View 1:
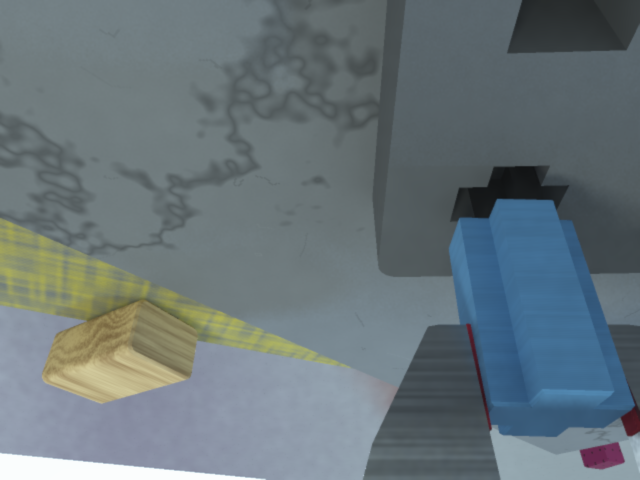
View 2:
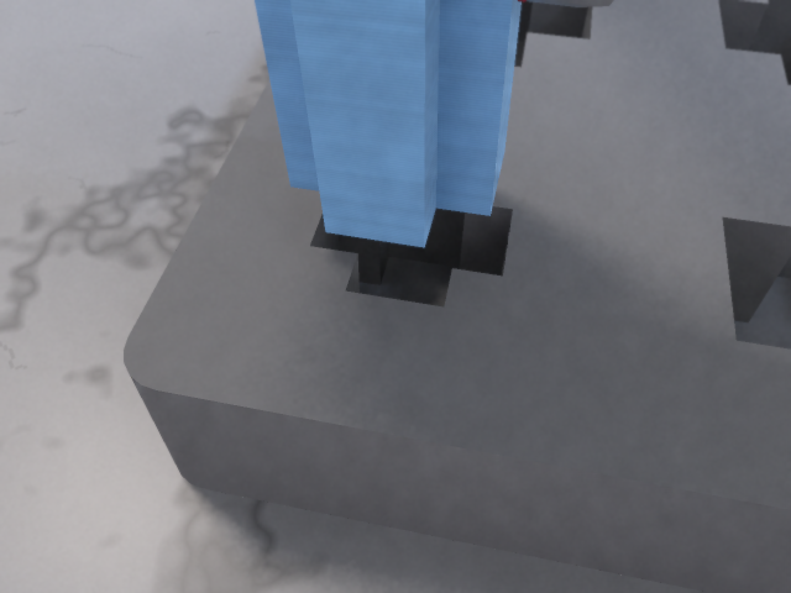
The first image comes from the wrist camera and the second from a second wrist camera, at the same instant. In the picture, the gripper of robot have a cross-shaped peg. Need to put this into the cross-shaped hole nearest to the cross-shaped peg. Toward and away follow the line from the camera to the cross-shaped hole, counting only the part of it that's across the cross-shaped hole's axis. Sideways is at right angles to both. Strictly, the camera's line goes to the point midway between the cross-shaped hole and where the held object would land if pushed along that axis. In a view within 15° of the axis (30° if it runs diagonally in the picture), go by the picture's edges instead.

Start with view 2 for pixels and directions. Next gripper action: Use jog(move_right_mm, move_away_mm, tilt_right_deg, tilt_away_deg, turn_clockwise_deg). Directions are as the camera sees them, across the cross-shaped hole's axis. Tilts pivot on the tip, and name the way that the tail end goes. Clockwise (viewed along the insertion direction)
jog(2.2, -0.6, 2, 1, -2)
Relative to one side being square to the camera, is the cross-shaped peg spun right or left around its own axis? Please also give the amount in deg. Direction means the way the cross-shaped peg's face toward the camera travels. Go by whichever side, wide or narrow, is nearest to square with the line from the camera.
15° left
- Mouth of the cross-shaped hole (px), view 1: (507, 204)
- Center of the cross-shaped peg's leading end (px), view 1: (507, 233)
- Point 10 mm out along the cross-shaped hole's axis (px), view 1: (515, 233)
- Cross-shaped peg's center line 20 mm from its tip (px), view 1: (523, 301)
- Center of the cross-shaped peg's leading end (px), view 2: (399, 172)
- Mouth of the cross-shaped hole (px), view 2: (413, 227)
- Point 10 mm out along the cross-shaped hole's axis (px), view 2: (415, 176)
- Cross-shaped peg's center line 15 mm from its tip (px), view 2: (396, 80)
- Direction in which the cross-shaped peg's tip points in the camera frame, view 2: [0.03, 0.63, 0.78]
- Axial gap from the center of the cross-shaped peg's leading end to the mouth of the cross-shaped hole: 10.0 mm
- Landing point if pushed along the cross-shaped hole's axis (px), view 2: (399, 223)
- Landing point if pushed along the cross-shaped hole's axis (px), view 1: (498, 203)
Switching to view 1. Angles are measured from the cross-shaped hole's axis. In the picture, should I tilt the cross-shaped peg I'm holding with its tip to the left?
Yes
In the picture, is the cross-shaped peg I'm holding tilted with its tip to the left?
No
